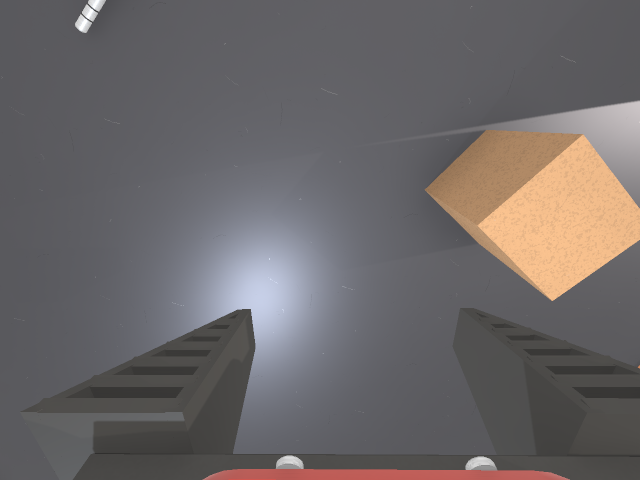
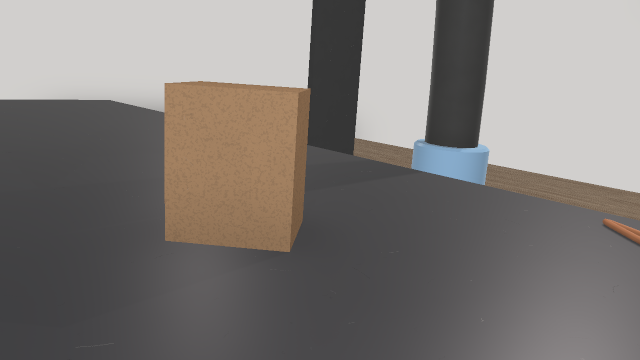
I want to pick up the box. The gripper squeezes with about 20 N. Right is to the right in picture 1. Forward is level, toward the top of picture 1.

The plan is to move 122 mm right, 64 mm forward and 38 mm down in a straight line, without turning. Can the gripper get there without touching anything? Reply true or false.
true
